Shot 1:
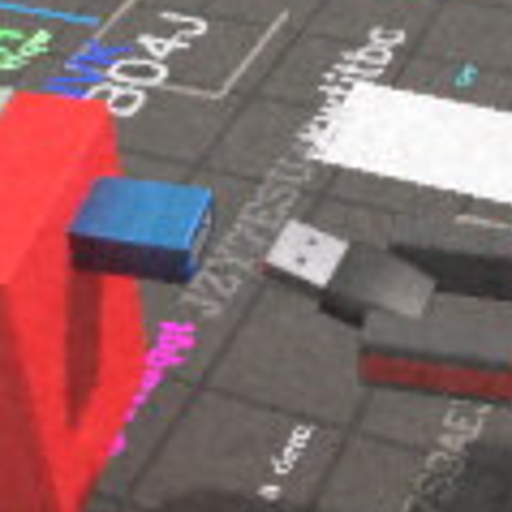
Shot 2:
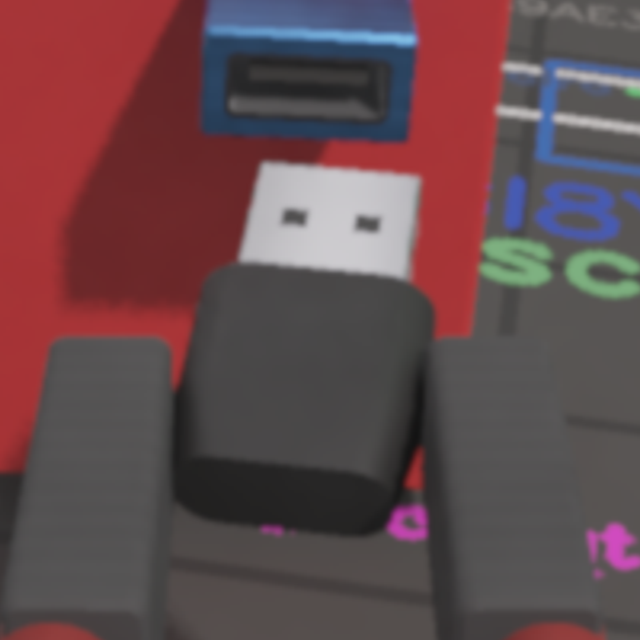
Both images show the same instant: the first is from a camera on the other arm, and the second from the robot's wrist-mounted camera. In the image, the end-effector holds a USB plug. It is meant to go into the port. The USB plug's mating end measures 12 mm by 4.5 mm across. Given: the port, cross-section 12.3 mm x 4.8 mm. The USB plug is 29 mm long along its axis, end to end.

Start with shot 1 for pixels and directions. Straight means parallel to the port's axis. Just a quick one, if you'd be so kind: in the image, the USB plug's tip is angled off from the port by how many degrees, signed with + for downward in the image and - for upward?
-16.5°

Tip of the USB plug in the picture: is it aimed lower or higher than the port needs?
higher

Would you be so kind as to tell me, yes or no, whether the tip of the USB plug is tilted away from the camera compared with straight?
No

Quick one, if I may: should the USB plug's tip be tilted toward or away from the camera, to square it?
Away

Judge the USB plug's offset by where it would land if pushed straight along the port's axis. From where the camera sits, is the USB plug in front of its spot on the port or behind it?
behind

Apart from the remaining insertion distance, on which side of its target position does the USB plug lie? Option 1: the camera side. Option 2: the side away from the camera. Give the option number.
2

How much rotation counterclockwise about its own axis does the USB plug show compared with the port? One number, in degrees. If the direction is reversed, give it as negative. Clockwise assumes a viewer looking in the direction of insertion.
3.0

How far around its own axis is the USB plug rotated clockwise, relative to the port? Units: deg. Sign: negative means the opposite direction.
-3.0
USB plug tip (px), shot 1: (275,246)
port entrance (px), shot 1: (201,237)
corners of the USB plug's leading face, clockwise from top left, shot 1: (290,217), (286,233), (260,275), (265,259)
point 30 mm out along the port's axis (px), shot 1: (362,258)
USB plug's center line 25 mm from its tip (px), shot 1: (400,302)
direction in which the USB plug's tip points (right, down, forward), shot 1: [-0.89, -0.40, 0.20]
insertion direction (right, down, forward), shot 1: [-0.95, -0.12, 0.27]
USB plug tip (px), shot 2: (341,190)
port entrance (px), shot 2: (307,88)
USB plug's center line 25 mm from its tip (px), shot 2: (292,446)
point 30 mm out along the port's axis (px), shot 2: (312,279)
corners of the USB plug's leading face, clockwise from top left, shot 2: (261,161), (421,175), (419,219), (263,204)
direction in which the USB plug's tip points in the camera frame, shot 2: [0.15, -0.77, 0.62]
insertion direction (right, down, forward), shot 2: [0.00, -0.59, 0.81]
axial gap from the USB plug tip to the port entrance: 13.4 mm
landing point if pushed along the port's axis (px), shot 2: (336,112)
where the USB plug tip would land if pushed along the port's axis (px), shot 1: (206,237)

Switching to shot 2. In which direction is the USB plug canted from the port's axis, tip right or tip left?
right
